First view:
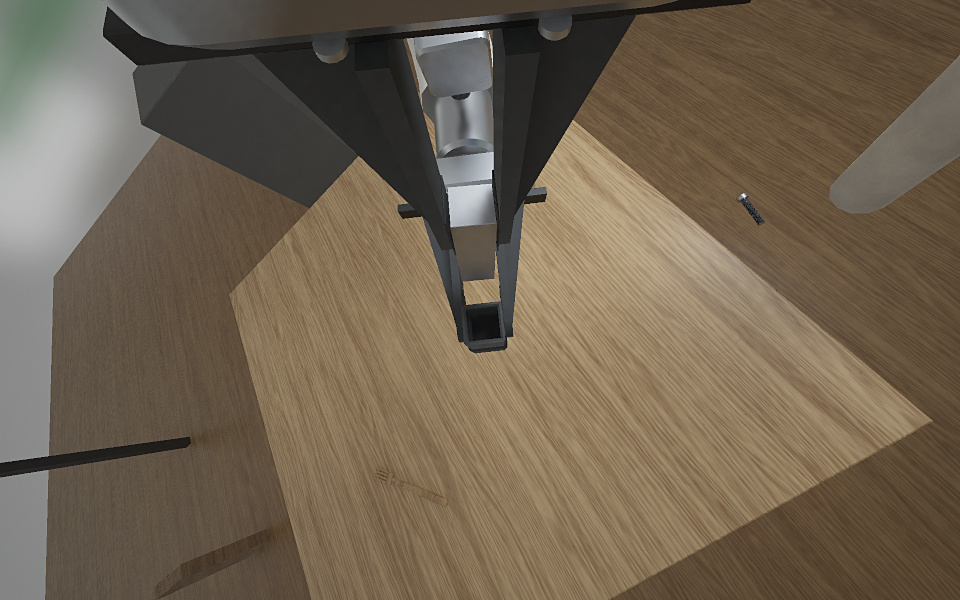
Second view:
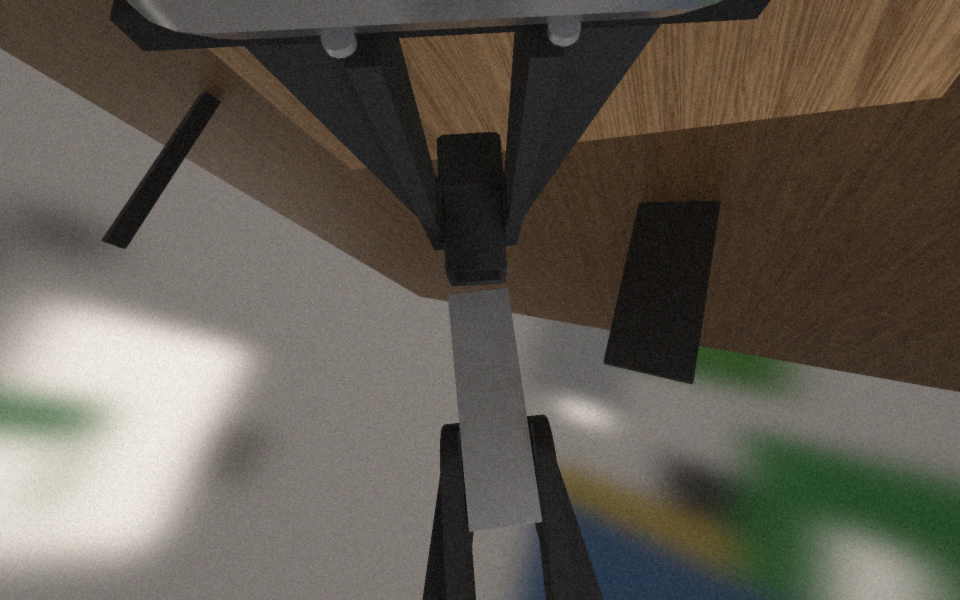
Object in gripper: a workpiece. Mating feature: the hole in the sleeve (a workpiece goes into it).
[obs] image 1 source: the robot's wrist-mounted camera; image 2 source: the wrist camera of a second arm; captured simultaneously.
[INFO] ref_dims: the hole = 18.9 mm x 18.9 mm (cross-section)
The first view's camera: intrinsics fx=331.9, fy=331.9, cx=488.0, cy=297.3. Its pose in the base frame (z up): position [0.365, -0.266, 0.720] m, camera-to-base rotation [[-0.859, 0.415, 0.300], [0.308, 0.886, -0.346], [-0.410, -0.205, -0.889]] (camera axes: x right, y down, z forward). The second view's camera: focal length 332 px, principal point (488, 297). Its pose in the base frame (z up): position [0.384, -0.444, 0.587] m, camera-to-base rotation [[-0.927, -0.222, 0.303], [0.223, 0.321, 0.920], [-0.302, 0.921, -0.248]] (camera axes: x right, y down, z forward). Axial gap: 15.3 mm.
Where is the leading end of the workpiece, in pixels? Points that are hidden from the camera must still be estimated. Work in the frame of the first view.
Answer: (476, 265)

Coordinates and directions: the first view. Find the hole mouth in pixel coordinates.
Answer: (482, 323)

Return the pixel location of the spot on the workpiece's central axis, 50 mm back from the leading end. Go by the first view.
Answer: (472, 218)

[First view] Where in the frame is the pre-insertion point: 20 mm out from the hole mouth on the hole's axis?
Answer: (480, 318)

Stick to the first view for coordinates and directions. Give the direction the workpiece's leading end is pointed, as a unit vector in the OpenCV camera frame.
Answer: [0.00, 0.29, 0.96]

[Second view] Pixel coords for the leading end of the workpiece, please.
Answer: (478, 298)

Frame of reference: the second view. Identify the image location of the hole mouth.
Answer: (477, 277)

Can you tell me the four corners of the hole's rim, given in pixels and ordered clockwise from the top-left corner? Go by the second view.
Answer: (452, 272), (500, 269), (499, 282), (456, 285)

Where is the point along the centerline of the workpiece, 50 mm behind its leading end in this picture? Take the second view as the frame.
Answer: (499, 472)

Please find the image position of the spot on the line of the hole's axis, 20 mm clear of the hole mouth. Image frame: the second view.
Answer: (480, 325)

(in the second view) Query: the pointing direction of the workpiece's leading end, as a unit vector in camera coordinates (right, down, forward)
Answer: [-0.12, -0.95, 0.28]

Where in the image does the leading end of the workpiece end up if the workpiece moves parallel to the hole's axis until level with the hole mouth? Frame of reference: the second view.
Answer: (476, 253)

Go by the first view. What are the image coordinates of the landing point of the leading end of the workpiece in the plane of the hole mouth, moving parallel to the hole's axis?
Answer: (478, 273)

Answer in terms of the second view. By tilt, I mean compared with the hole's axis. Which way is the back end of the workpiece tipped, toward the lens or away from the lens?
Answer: Toward the lens

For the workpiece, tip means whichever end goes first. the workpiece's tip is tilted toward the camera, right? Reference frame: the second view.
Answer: no

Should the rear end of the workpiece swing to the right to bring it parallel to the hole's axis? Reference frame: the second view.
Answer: No

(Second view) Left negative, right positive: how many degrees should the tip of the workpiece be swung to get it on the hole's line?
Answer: 3.2°

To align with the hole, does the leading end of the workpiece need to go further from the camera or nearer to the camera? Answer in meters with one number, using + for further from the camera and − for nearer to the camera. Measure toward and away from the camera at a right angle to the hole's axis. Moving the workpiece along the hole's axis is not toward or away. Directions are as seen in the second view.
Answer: 0.0303

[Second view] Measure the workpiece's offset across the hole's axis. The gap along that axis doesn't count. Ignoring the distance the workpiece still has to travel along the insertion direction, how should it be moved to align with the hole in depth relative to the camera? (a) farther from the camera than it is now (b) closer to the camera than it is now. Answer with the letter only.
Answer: a

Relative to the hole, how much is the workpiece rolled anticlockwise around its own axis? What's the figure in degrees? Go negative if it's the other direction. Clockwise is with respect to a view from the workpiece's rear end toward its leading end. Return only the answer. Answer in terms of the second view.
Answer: 0.0

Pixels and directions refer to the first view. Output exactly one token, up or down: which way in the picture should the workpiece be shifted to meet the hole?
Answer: down
